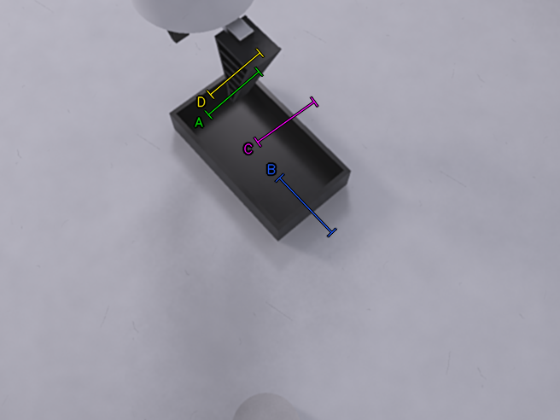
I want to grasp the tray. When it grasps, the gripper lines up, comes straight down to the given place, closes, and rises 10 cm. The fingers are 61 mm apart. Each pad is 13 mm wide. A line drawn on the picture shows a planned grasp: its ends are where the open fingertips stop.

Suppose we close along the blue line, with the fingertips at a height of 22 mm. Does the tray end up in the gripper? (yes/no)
yes
